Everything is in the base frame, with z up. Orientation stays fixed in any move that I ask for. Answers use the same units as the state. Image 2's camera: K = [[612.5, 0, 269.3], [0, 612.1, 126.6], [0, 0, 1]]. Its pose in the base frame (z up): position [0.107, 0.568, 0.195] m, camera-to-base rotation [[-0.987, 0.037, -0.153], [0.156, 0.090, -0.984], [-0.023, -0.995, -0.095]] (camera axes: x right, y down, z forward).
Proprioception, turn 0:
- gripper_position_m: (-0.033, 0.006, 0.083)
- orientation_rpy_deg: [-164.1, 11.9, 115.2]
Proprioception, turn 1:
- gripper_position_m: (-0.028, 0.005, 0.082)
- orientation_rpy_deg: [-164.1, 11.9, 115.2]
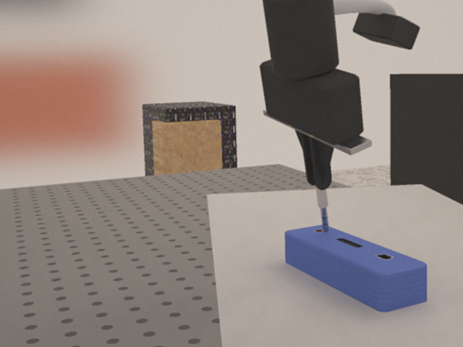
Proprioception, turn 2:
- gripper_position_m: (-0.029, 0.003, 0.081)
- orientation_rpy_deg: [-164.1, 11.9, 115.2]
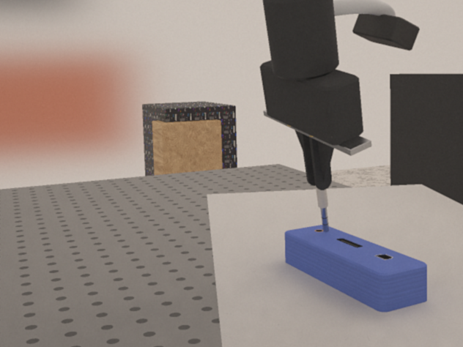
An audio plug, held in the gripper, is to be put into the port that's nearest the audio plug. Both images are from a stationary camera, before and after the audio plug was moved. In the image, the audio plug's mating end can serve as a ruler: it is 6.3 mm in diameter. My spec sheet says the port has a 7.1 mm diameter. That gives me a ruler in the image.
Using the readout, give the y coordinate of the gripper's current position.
0.003
